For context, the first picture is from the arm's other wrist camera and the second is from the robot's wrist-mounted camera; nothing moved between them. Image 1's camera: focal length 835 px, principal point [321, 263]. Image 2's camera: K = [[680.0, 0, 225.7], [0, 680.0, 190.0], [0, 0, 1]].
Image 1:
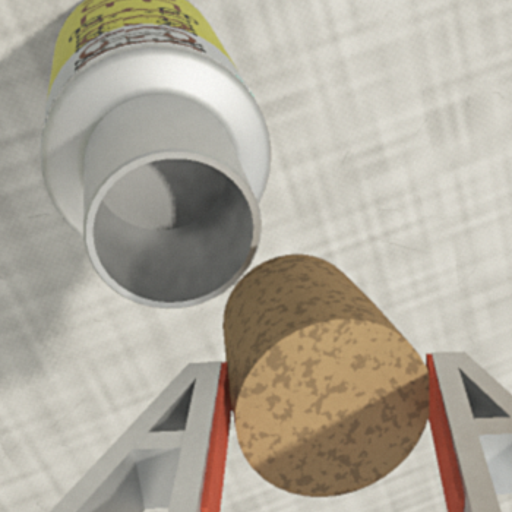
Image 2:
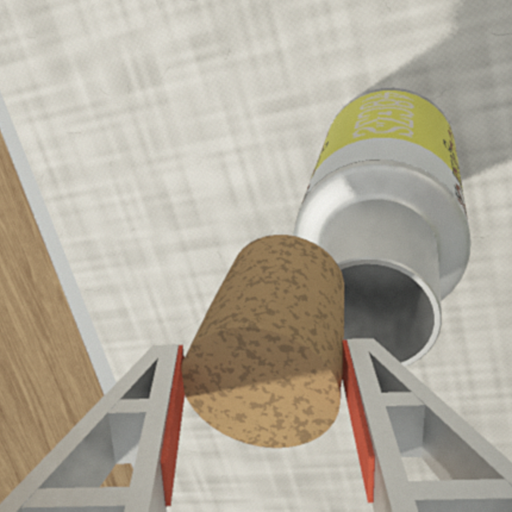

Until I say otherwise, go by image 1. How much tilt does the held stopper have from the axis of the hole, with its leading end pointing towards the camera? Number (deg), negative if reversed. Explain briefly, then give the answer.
Leading end at [292, 319]
20 mm back along its center line: [320, 378]
If it were straight, that would be at [321, 391]
The difference has a component of 12.8 px closer to the camera
At about 5.71 px/mm, that's 12.8 / 5.71 = 2.2 mm
Its tail end leans asin(2.2 / 20) = 6° that way, so its leading end points farther from the camera
Final answer: -6
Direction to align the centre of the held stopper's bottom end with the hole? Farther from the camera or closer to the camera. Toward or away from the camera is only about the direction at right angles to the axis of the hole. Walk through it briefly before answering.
Image 1: leading end at [292, 319], hole at [175, 233]
Image 2: leading end at [286, 282], hole at [371, 316]
Let g be the gap along the axis, d the offset away from image 1's camera, and s the offset to the right in image 1
s ≈ 13.6 mm
In image 1 it looks 17.2 mm out along the axis: 0.43 g + 0.9 d - 0.11 s = 17.2
In image 2 it looks -4.4 mm out along the axis: 0.54 g - 0.81 d + 0.2 s = -4.4
Solving: g = 10.5 mm, d = 15.8 mm
Final answer: closer
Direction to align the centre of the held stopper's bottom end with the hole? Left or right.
left
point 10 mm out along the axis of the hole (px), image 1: [181, 261]
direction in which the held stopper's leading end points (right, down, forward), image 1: [-0.23, -0.35, 0.91]
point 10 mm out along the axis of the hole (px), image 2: [369, 344]
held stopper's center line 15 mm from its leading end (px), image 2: [273, 332]
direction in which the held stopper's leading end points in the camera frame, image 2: [0.23, -0.48, 0.84]
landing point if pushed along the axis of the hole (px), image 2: [295, 257]
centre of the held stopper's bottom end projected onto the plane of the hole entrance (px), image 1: [279, 288]
